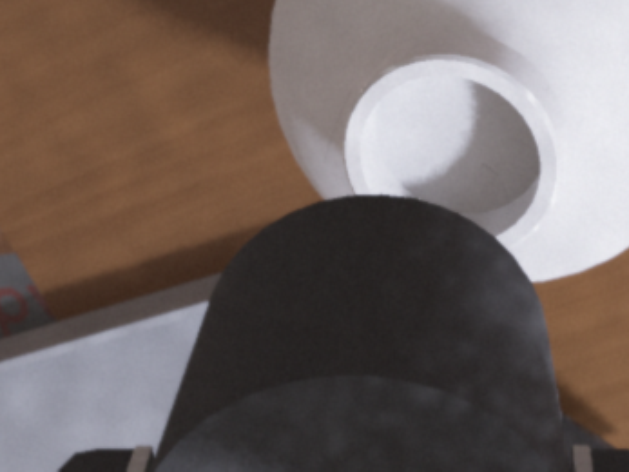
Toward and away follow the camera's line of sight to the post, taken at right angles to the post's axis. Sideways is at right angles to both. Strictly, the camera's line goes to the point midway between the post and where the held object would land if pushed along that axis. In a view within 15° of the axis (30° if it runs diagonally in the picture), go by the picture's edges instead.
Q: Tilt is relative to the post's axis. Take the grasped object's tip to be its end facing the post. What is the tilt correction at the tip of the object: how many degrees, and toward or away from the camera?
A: 4° toward the camera
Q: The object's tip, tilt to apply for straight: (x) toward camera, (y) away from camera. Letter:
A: x
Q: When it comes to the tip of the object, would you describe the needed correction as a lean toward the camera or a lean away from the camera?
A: Toward
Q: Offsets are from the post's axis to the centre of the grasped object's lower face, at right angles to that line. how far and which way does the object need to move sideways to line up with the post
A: 0.6 mm left
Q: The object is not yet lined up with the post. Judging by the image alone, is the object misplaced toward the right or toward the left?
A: Toward the right
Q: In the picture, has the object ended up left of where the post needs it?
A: No
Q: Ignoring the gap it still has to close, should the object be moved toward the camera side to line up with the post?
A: No
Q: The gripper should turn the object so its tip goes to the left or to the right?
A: So the tip goes to the right.
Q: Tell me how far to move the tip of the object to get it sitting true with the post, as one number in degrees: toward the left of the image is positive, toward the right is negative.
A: -11°
